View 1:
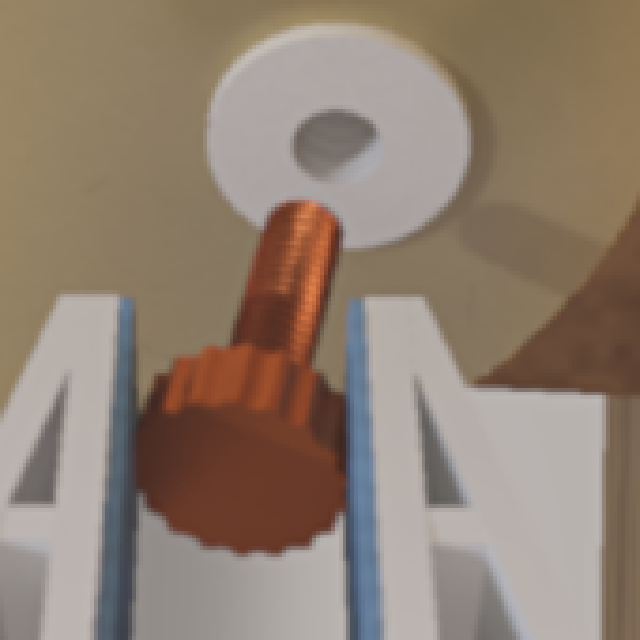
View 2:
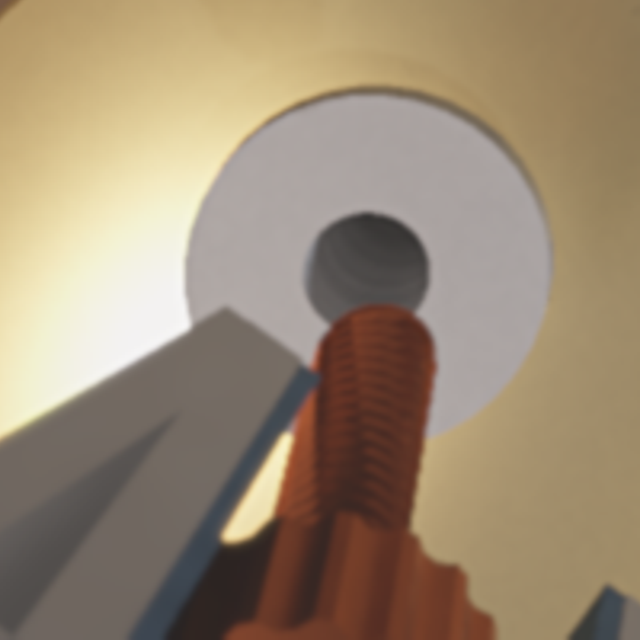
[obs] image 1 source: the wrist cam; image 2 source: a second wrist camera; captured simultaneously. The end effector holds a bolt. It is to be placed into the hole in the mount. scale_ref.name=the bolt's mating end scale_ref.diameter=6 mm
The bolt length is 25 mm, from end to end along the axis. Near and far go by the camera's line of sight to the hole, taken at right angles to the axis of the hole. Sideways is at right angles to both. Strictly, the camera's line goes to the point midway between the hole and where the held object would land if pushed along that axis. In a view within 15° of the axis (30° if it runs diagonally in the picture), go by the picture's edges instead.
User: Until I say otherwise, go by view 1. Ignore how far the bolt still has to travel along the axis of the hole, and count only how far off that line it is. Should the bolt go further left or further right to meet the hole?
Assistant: right
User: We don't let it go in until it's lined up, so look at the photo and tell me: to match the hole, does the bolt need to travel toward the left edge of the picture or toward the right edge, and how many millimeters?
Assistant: Toward the right edge, 1.9 mm
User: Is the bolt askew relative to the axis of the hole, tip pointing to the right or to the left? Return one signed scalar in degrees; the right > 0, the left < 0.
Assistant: 7
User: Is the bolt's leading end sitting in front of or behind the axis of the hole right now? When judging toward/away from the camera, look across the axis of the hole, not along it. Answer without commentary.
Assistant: Behind
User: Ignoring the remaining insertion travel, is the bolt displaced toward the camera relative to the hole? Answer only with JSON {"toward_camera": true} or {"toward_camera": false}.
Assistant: {"toward_camera": false}
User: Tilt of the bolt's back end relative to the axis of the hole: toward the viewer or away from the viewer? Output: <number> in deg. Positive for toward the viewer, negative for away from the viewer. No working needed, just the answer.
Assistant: -1
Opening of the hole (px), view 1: (337, 147)
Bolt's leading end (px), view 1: (304, 229)
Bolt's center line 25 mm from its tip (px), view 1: (237, 480)
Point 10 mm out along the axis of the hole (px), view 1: (331, 235)
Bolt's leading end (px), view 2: (376, 357)
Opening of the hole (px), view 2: (366, 274)
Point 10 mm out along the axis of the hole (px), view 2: (315, 382)
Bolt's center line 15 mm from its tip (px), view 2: (326, 590)
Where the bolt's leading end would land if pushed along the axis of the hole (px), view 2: (411, 274)
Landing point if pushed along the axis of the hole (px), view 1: (310, 160)
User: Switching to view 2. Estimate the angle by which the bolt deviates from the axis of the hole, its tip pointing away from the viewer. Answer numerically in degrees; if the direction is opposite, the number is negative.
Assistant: -1
